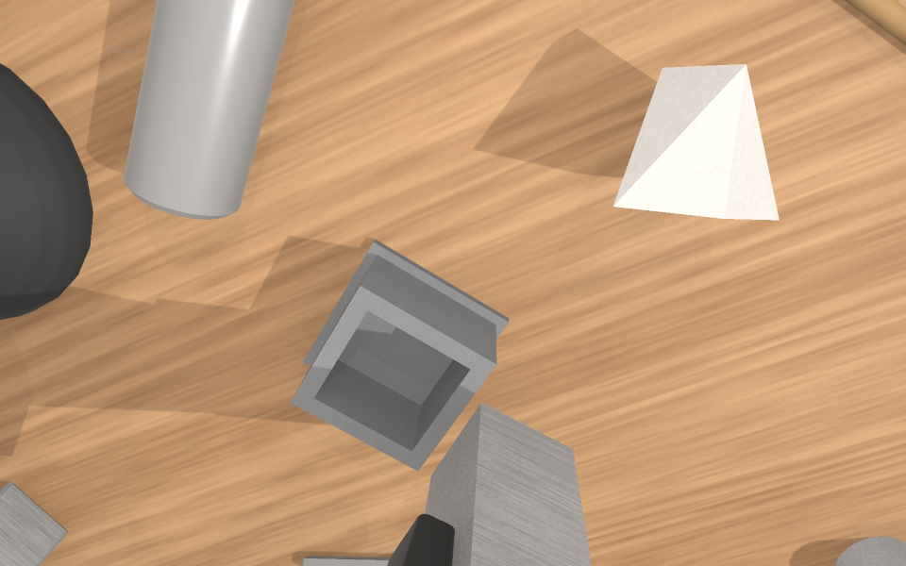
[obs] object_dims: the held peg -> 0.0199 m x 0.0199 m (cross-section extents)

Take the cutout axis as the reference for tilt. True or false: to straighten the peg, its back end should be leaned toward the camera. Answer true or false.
true
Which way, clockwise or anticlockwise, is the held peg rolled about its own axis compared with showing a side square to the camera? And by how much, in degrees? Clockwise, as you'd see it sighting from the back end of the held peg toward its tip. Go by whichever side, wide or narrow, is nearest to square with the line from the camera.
clockwise, 30 degrees
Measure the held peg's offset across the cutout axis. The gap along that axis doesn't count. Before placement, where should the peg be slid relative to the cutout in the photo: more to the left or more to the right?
It should be slid more to the left.
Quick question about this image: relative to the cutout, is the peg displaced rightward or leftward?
It's displaced rightward.
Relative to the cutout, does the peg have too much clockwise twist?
No.
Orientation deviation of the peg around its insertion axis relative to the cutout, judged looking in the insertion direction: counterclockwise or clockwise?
counterclockwise
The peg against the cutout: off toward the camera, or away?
away
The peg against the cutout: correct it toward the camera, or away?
toward the camera
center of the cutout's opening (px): (390,384)
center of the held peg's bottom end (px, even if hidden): (500,459)
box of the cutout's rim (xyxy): [313, 310, 470, 451]
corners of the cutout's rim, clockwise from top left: (367,310), (470,369), (411,451), (313,398)
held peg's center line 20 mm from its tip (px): (499,538)
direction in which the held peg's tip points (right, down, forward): [0.08, -0.39, 0.92]
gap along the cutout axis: 4.1 mm
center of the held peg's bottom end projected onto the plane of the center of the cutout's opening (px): (500,446)
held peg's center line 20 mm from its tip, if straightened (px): (502,535)
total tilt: 2 degrees
